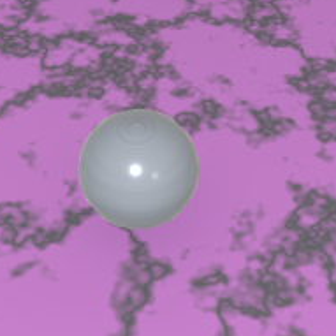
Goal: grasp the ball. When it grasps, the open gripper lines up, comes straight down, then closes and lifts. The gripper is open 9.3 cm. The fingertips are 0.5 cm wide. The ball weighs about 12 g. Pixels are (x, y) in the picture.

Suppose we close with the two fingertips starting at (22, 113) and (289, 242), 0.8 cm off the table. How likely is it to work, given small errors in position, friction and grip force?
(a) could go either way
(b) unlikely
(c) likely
c
